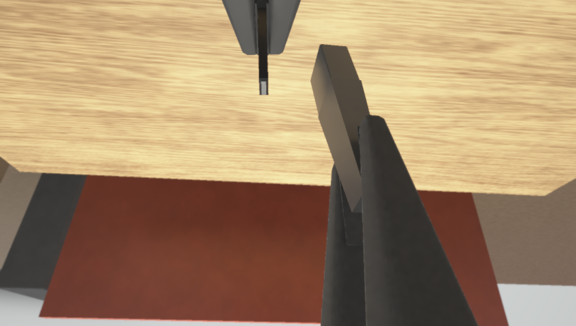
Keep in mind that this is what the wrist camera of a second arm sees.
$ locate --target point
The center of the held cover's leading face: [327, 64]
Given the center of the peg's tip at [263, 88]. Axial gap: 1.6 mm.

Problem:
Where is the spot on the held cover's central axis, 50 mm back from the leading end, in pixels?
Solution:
[360, 169]
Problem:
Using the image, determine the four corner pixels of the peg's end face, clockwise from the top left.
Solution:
[261, 81], [266, 81], [266, 95], [261, 95]
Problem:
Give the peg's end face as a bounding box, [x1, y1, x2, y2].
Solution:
[261, 81, 266, 95]
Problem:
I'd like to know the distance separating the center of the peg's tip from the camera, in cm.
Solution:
14.2 cm
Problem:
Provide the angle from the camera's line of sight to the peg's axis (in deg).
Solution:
48 deg
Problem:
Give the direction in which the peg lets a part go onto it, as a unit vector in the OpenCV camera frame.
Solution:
[-0.05, -0.87, 0.50]
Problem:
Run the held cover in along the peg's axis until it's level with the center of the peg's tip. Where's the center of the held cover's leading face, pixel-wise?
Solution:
[327, 61]
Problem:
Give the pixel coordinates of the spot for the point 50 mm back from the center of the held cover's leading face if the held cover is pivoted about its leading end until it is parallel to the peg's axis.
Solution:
[346, 184]
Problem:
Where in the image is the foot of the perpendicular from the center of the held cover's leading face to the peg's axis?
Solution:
[263, 91]
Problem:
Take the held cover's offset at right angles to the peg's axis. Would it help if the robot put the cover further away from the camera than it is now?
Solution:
Yes
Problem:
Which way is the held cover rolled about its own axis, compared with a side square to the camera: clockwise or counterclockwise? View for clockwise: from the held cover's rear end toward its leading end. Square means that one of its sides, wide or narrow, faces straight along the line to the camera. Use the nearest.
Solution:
Clockwise
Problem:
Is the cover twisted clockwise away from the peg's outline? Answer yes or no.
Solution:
Yes
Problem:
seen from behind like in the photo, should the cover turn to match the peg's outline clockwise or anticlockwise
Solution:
anticlockwise
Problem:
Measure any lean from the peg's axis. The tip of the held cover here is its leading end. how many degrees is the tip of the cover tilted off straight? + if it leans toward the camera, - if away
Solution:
-9°
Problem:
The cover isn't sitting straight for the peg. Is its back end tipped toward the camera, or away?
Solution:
Toward
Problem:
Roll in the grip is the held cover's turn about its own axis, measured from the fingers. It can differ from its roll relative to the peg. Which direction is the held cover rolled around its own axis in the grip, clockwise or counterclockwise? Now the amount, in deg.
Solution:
0 deg
